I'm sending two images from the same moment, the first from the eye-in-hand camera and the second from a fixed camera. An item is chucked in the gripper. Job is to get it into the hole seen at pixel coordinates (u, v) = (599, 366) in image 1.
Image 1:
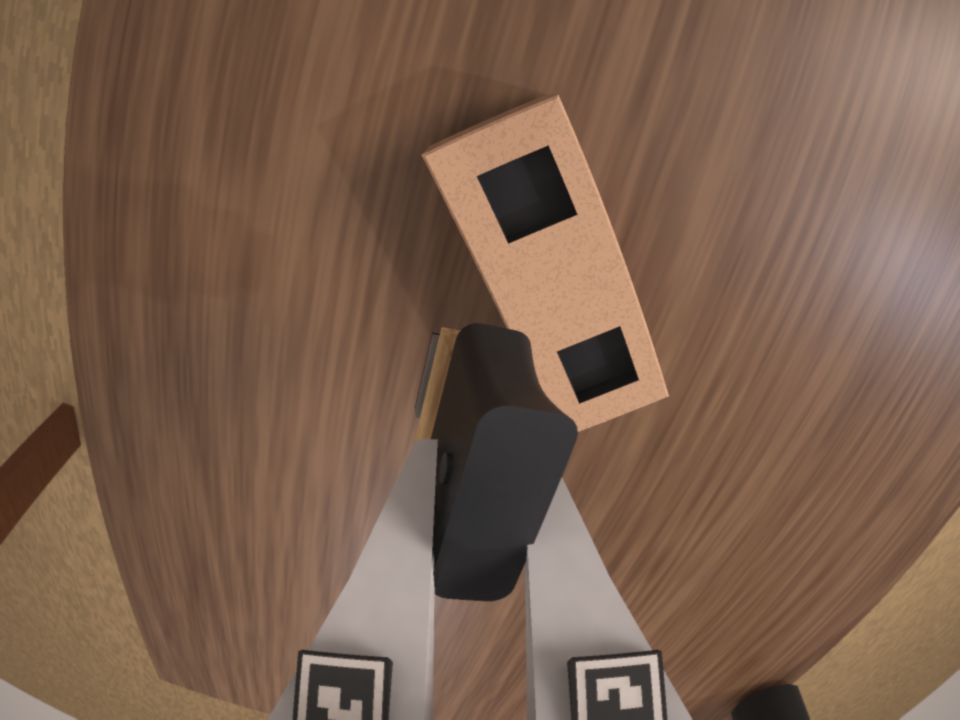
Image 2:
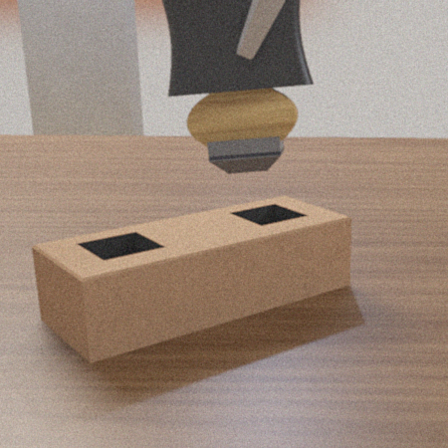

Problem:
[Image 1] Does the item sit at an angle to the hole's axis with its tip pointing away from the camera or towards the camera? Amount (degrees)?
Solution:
1° away
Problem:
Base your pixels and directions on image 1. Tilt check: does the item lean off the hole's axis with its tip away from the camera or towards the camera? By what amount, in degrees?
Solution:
1° away
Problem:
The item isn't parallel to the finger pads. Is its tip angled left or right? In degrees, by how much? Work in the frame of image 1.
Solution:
8° left
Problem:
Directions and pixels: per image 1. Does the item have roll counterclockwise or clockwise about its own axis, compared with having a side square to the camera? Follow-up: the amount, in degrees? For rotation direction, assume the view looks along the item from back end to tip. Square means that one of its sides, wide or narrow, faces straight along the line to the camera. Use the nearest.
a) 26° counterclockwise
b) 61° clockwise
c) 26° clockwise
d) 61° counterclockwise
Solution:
c
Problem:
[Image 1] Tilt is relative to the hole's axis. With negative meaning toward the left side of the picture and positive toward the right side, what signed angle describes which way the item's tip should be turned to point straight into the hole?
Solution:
+8°
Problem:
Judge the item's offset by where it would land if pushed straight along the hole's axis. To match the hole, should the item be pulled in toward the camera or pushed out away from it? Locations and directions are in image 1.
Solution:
Pushed out
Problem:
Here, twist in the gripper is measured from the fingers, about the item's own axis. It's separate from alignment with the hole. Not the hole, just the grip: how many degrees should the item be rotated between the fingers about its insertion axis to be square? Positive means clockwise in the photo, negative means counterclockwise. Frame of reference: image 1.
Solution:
-15°
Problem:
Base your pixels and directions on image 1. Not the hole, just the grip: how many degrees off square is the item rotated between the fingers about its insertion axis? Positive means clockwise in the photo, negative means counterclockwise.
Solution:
15°
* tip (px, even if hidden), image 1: (462,369)
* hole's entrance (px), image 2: (268,214)
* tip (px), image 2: (249,170)
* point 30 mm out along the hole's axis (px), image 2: (267,144)
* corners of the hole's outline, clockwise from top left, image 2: (228,213), (274,203), (309,215), (261,226)
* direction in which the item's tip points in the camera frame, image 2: [0.08, 0.97, 0.22]
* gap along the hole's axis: 31 mm
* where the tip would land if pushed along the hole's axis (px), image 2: (251,253)
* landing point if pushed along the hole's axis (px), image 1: (464,326)
